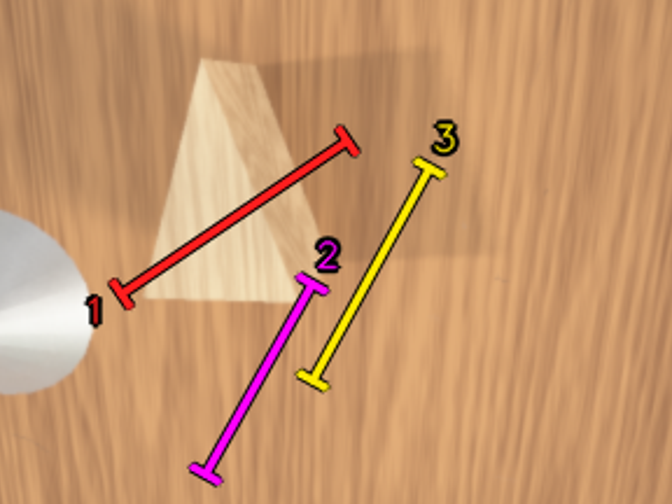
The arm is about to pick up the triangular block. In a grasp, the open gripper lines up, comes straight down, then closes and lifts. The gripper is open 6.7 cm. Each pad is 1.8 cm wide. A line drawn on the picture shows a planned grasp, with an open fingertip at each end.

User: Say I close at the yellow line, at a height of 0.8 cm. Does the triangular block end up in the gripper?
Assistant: No.
